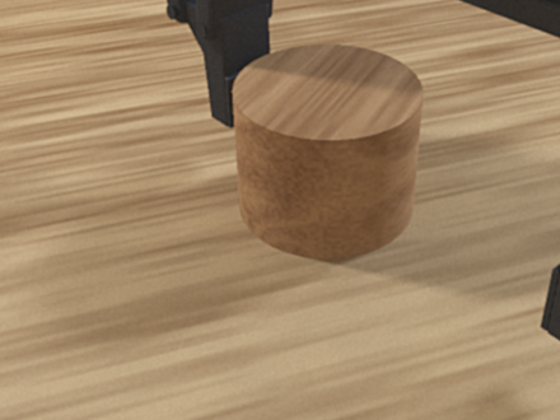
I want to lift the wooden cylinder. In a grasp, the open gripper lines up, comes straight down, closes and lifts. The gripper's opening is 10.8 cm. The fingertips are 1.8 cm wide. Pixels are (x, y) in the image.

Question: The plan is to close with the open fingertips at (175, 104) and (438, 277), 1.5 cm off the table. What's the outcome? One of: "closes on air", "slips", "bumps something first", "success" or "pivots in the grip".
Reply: success
